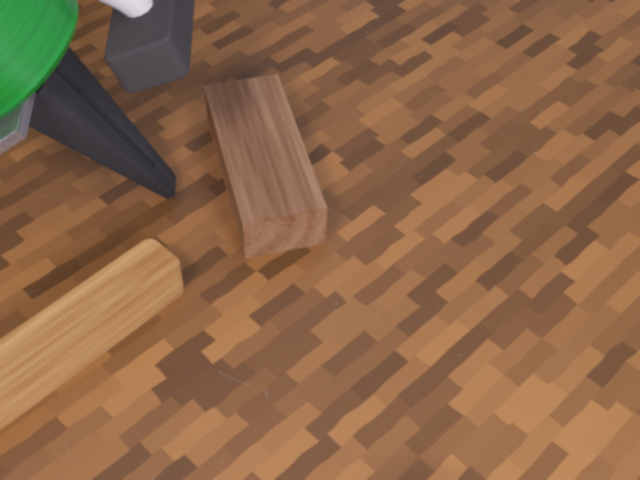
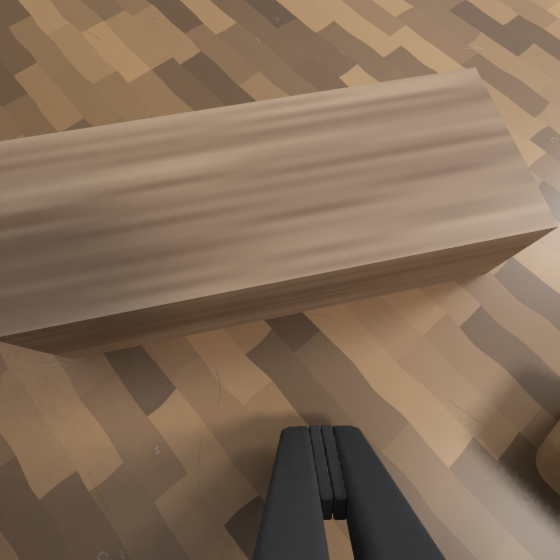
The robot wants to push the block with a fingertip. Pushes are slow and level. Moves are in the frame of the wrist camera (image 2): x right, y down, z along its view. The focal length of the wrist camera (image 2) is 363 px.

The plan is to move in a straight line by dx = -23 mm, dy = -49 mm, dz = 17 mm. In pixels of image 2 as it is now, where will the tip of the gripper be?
(229, 228)

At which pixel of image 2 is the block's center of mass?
(270, 215)

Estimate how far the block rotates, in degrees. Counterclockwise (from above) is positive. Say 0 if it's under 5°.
-22

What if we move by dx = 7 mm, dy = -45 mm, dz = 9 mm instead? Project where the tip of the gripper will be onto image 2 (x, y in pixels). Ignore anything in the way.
(343, 238)
